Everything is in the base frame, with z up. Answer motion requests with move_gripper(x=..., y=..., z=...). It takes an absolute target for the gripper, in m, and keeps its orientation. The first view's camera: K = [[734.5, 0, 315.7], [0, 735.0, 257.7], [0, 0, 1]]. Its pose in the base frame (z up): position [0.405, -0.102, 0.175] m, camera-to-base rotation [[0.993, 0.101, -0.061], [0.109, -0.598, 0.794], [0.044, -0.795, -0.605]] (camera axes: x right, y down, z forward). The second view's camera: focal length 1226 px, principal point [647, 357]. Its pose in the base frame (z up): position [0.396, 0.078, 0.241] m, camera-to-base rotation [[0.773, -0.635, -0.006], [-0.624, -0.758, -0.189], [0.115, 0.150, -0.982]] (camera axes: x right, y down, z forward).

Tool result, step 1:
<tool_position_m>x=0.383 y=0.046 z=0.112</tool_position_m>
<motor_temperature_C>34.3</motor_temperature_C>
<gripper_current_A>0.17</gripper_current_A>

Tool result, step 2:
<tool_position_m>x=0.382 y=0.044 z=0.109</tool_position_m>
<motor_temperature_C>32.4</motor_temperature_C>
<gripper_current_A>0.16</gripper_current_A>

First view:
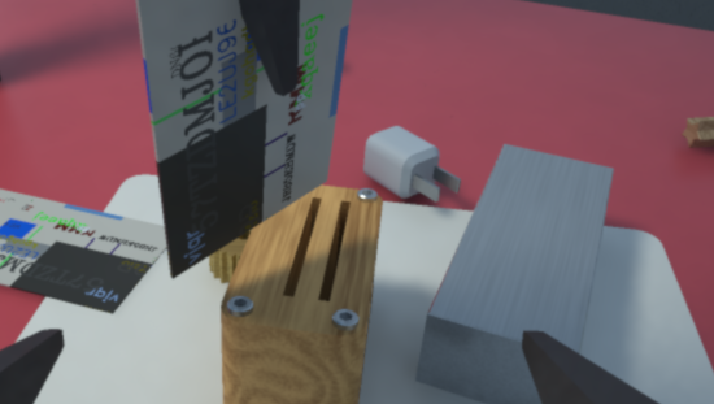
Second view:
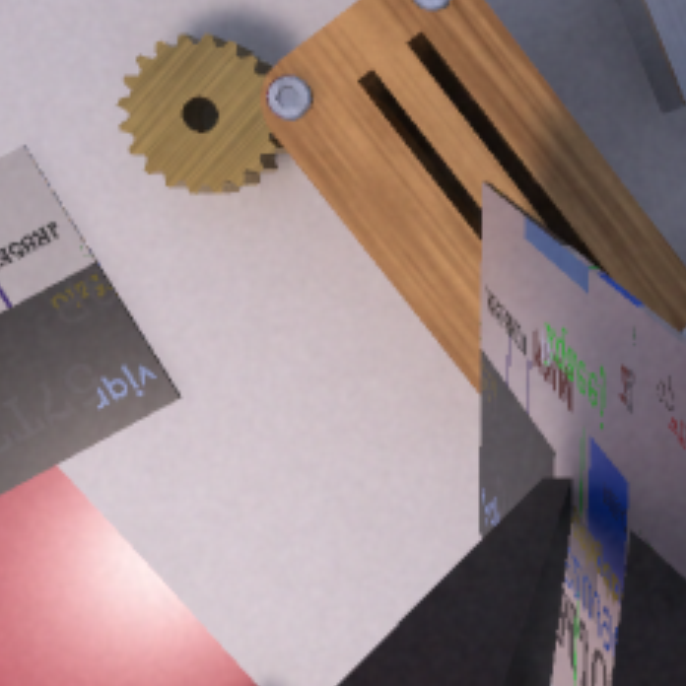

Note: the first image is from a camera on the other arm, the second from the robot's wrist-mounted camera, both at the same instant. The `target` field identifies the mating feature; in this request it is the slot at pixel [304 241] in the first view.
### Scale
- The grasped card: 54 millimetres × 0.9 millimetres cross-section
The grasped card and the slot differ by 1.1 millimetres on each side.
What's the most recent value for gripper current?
0.16 A
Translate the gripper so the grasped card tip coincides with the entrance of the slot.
move_gripper(x=0.394, y=0.060, z=0.094)
